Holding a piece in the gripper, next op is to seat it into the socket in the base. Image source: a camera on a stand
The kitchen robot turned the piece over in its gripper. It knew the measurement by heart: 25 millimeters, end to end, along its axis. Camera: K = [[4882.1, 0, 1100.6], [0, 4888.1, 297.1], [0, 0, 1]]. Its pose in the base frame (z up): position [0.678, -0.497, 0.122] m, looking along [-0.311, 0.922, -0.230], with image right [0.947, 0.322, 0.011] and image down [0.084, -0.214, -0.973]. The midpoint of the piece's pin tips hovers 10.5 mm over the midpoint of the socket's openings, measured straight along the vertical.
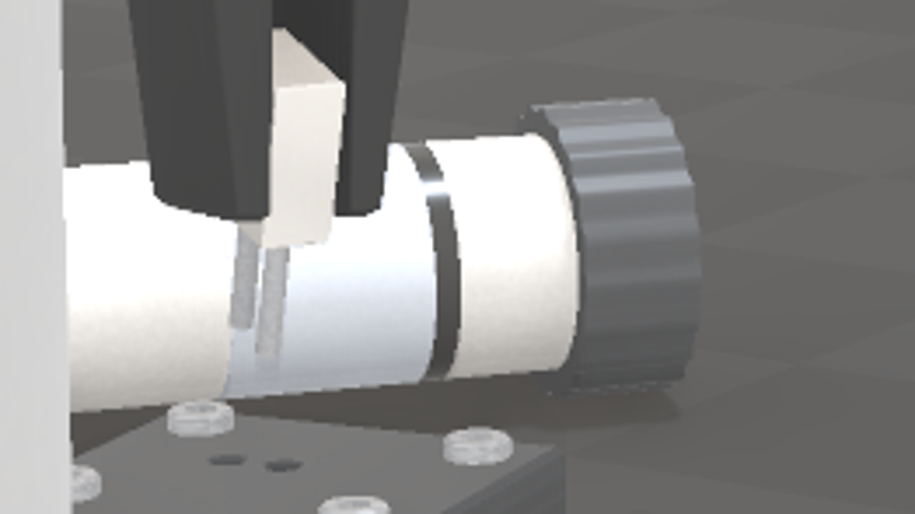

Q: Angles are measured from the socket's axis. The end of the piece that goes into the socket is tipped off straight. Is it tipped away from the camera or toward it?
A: away
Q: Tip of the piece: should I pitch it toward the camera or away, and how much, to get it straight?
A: Toward, 13.4°
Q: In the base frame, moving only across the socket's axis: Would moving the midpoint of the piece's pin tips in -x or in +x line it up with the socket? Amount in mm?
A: 0.0 mm
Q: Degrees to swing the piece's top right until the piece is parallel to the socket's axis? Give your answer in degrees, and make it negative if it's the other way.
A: -6.4
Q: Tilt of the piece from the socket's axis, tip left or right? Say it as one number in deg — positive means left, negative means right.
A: 6.4
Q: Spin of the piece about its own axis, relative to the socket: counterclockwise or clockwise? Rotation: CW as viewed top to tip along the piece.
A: clockwise
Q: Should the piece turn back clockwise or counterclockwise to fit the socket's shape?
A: counterclockwise
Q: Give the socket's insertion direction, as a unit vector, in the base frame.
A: [0.00, 0.00, -1.00]
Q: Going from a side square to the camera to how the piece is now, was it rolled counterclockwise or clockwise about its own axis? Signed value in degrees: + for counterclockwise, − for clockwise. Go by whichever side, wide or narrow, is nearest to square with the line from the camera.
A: 27.6
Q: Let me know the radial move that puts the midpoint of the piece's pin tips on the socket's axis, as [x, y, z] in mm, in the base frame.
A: [0.0, -0.4, 0.0]
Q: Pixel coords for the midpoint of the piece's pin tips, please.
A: (254, 338)
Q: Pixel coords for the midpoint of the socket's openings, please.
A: (255, 462)
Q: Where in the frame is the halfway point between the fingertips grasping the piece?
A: (266, 211)
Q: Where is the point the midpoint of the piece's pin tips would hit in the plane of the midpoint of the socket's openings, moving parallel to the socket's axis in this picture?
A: (257, 461)
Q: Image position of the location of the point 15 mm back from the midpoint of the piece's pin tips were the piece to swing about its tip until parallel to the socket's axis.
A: (248, 159)
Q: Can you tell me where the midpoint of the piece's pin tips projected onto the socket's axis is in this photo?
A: (251, 339)
